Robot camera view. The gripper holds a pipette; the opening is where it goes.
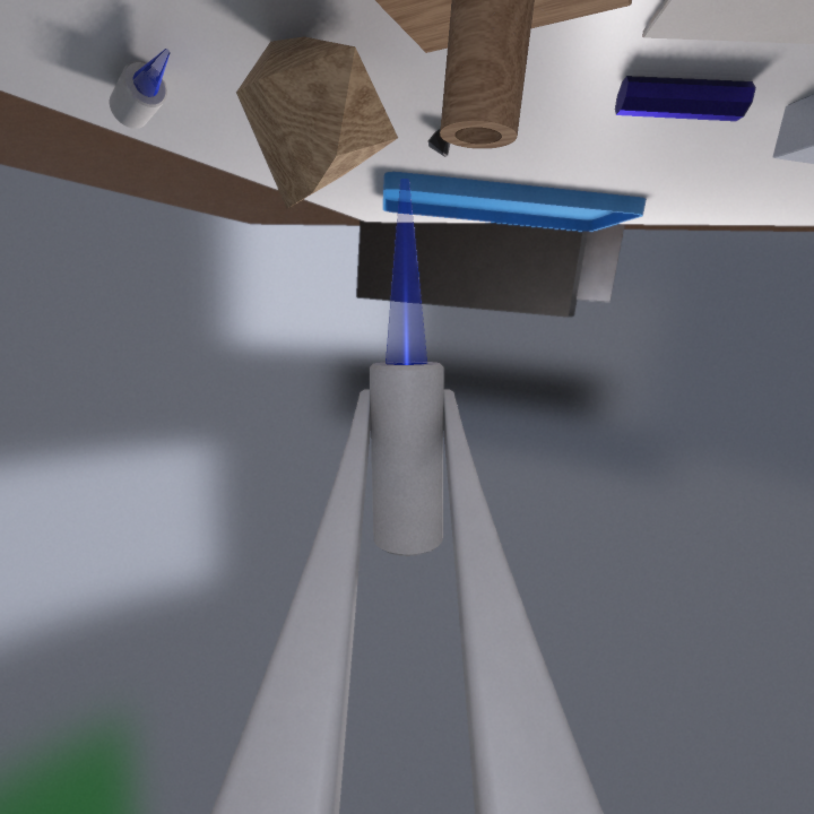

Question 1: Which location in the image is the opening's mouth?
[478, 136]
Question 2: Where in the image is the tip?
[404, 179]
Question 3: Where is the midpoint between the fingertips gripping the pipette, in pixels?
[407, 397]
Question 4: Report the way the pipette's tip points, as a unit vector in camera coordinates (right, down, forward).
[-0.01, -0.99, -0.16]
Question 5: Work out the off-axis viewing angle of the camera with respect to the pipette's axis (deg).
72
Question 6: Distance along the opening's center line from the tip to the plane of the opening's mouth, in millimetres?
17 mm
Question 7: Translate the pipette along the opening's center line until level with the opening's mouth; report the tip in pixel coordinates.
[410, 106]
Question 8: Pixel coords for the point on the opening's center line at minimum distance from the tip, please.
[471, 199]
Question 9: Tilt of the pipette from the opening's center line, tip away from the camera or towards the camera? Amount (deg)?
5 deg away
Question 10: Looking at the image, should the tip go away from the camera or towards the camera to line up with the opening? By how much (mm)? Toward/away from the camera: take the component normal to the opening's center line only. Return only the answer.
17 mm away
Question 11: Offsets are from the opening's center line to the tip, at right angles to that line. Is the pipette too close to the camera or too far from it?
Too close
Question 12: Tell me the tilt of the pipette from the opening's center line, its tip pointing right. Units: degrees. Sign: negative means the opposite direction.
-5
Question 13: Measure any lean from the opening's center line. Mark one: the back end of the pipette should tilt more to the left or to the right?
left
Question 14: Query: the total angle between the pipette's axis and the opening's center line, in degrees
7
